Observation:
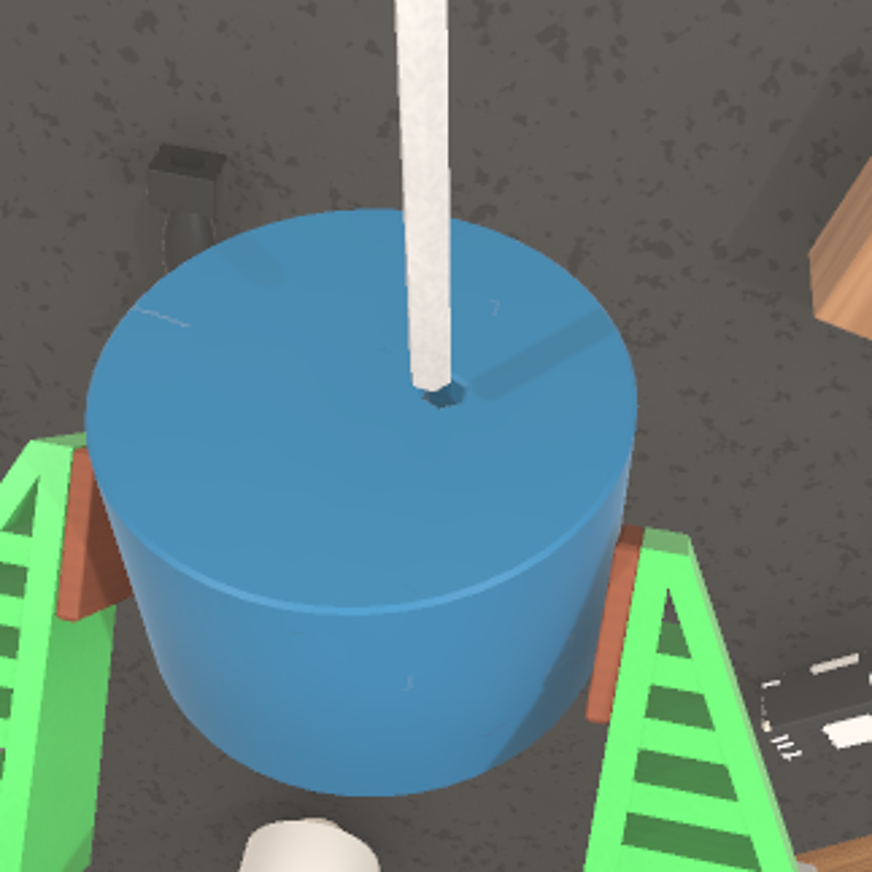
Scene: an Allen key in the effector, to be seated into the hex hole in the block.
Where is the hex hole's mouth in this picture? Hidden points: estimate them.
[444, 389]
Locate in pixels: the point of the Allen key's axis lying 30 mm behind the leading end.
[422, 78]
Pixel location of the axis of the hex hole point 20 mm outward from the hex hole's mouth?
[441, 217]
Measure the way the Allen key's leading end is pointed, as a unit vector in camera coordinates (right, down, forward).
[-0.01, 0.60, 0.80]
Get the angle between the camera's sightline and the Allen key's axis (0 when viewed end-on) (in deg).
44°
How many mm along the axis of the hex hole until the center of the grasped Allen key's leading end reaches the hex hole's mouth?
5 mm
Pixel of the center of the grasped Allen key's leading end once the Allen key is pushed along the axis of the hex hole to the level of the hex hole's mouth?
[431, 419]
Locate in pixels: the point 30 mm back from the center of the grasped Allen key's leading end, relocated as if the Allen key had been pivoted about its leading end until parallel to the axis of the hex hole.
[422, 78]
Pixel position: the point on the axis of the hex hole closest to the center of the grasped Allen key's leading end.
[443, 347]
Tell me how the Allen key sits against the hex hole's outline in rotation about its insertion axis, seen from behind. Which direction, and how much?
Counterclockwise, 20 degrees
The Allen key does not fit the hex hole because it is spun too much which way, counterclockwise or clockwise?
counterclockwise
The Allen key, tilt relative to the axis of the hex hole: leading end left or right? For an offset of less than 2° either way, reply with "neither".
neither
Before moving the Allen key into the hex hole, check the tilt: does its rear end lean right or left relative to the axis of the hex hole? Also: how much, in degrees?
0°
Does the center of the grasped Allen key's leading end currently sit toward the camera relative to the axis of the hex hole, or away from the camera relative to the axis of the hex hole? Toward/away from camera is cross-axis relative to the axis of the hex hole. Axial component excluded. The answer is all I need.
Toward
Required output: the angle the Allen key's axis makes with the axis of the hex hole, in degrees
0°
